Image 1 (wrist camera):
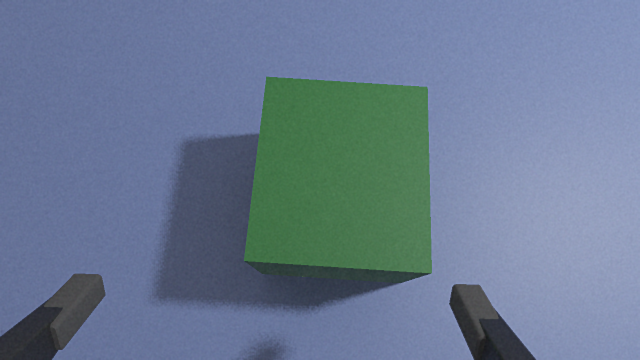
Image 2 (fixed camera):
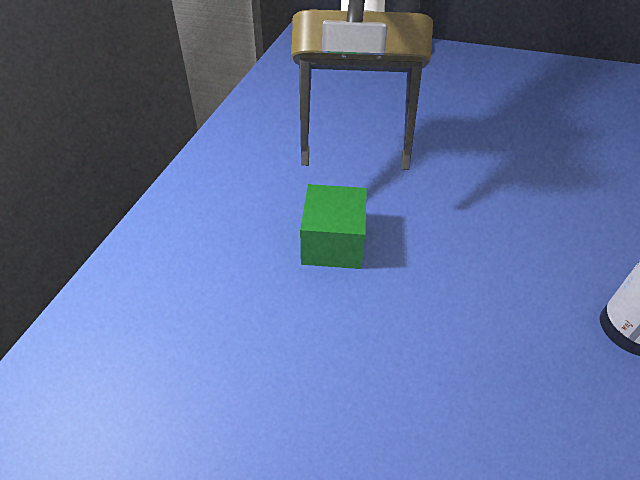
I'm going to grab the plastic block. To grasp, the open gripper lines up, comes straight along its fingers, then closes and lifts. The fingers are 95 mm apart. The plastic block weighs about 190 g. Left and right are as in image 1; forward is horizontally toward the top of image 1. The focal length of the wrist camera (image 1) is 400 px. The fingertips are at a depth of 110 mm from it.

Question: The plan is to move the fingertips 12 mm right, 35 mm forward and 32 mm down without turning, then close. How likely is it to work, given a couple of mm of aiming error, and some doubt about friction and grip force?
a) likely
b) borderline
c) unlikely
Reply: a

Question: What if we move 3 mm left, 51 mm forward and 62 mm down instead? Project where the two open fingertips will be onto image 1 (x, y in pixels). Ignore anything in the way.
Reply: (184, 177) and (389, 183)
